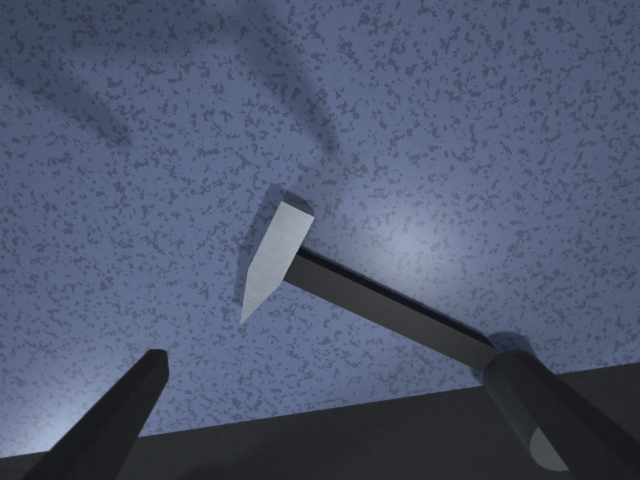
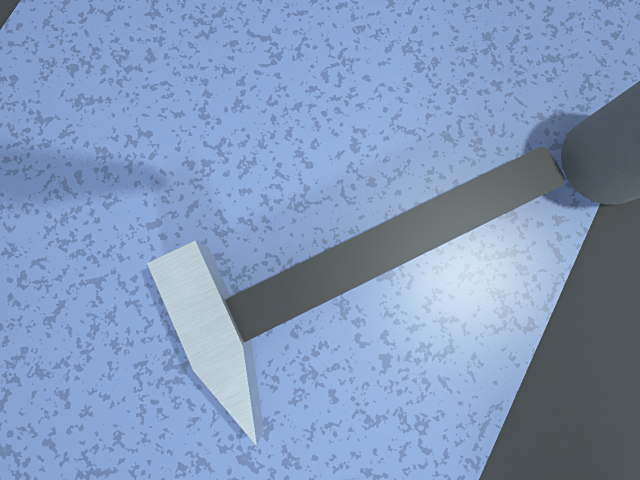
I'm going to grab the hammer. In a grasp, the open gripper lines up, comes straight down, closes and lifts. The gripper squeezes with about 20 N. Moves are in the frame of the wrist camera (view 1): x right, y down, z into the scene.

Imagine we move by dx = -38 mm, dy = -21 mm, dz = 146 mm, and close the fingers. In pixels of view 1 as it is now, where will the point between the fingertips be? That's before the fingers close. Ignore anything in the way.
[276, 265]

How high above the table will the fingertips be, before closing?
11 mm

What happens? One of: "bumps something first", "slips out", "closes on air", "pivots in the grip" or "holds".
holds
